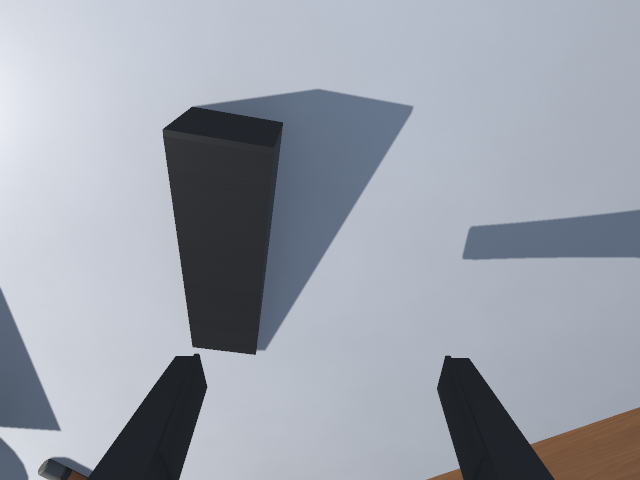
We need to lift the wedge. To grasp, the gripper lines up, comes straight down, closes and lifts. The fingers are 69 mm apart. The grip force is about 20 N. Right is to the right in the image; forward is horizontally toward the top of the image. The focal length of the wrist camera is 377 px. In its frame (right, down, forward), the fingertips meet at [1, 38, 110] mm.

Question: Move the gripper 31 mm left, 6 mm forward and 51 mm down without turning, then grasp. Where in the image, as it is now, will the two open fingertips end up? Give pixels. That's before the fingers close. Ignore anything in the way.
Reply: [159, 253] and [331, 254]

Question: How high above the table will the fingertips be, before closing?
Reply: 8 mm

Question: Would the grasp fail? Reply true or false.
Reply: false
